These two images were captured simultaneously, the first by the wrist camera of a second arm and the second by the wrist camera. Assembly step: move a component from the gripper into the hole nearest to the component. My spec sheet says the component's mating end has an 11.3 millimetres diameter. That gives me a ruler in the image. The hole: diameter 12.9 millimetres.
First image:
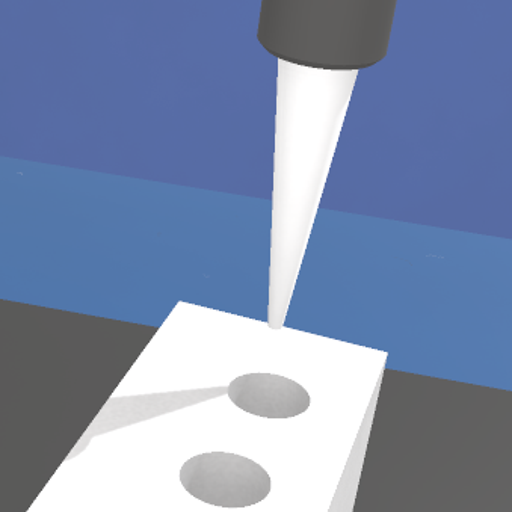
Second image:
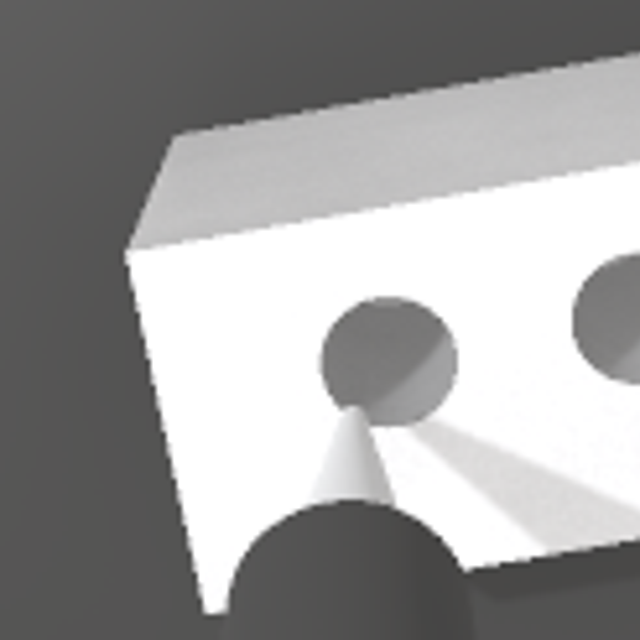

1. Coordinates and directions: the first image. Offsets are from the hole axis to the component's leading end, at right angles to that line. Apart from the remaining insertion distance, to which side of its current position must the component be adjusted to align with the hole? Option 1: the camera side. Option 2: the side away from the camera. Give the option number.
1

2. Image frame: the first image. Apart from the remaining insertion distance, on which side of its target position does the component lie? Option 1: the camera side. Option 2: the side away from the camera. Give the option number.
2

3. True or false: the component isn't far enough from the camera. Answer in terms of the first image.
False

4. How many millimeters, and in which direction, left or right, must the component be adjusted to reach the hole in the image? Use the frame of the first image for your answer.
0.8 mm, right

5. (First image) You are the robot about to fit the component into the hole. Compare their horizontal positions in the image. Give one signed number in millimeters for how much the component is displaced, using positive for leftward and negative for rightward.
+0.8 mm
